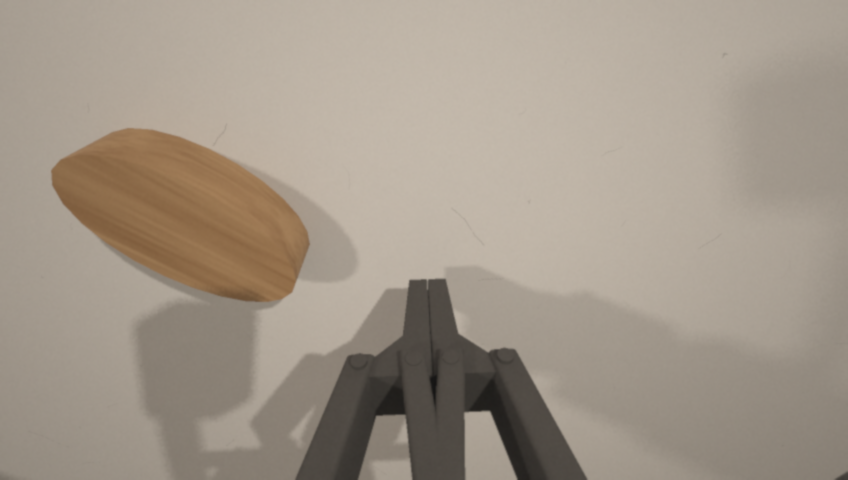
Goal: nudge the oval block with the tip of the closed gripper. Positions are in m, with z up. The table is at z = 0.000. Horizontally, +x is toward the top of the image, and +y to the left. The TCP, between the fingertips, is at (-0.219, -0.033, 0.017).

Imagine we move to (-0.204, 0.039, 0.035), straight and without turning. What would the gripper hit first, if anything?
Nothing

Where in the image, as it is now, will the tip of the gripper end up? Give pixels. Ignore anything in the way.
(189, 307)

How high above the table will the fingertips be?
0.035 m

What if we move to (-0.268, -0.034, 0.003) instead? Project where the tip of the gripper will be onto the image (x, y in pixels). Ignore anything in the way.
(428, 356)
